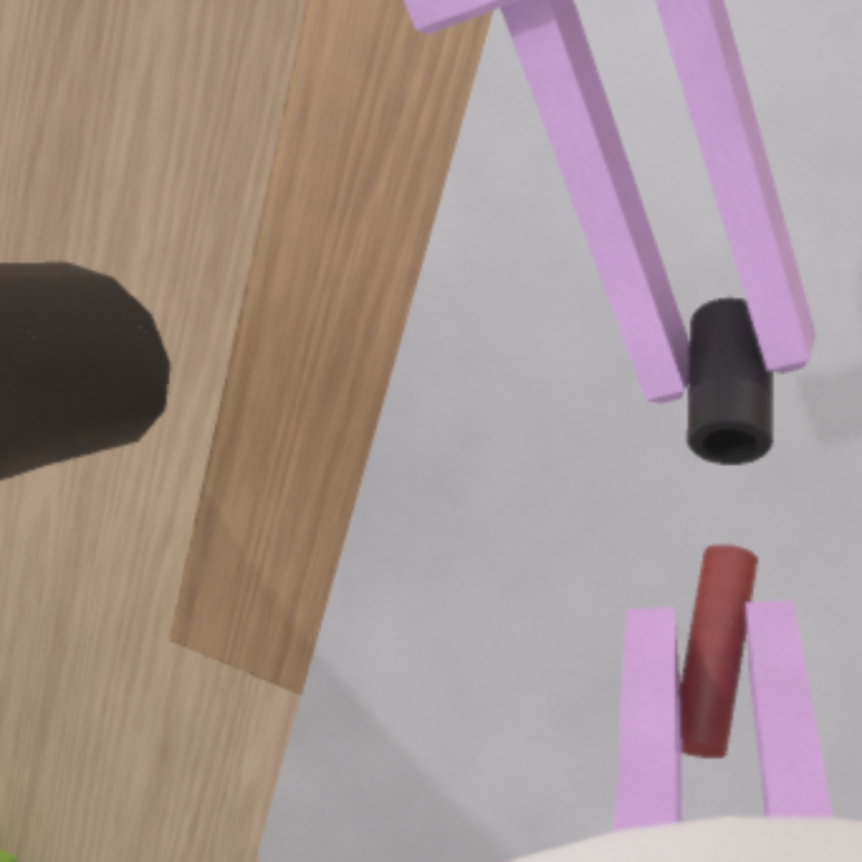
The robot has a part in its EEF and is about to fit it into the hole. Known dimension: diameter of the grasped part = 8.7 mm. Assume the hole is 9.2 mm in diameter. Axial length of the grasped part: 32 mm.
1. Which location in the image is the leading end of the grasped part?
[731, 556]
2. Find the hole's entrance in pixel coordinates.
[729, 444]
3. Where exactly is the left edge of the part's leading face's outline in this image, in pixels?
[703, 552]
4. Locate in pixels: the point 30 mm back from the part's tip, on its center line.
[699, 739]
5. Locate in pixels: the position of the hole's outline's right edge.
[757, 444]
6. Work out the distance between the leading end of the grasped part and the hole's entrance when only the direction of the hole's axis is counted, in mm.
23.1 mm
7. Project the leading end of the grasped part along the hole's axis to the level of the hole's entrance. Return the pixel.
[732, 428]
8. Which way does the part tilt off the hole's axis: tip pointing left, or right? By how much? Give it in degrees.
right, 8 degrees
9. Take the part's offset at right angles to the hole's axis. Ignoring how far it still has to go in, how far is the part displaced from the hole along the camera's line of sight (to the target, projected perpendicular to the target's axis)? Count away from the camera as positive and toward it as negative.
-4.6 mm
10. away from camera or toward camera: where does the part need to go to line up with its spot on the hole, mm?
away from camera, 4.6 mm
